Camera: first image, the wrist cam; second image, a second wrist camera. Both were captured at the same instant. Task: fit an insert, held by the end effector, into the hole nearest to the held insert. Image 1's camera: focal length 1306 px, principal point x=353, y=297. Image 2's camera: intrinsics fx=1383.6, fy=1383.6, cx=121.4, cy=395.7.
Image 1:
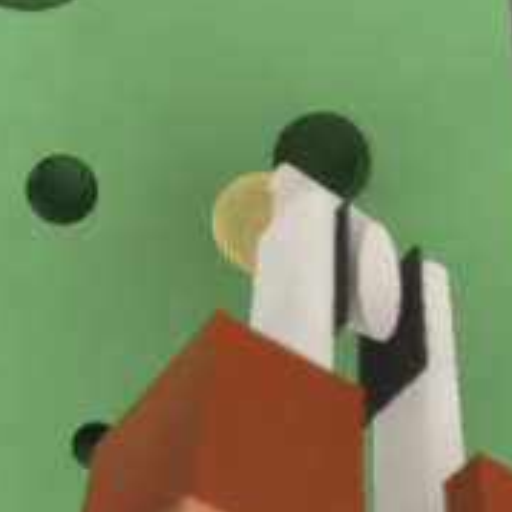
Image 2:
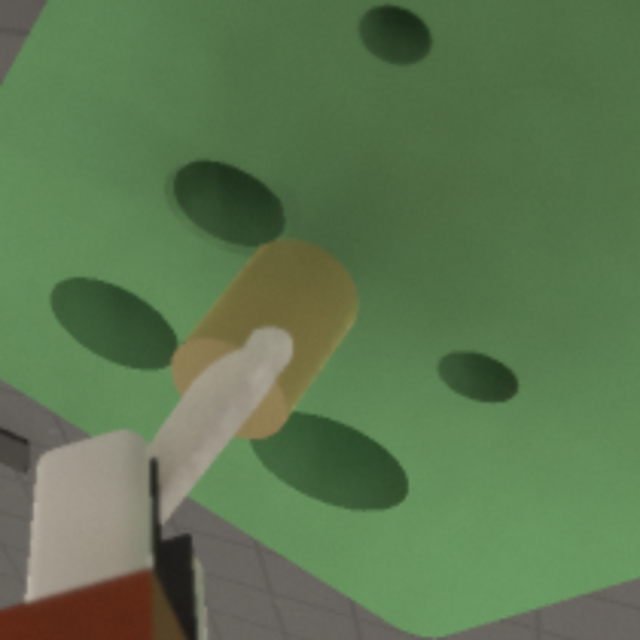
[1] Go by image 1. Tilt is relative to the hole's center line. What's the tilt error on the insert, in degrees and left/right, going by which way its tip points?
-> 11° left
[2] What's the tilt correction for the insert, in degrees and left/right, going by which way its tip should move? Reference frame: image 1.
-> 11° right
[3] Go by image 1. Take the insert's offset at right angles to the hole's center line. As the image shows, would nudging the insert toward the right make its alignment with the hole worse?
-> No
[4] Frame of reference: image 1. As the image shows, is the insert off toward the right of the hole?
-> No
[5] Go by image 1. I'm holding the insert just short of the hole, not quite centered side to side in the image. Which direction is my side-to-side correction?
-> Rightward.
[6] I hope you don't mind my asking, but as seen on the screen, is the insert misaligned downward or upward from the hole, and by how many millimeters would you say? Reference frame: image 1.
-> Downward, 8.2 mm
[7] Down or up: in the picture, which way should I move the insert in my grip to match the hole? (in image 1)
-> up
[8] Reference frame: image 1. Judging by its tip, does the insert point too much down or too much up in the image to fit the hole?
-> up
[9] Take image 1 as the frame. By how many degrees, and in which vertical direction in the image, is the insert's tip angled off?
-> 6° up
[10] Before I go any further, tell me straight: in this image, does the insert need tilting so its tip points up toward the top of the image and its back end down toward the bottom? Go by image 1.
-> No
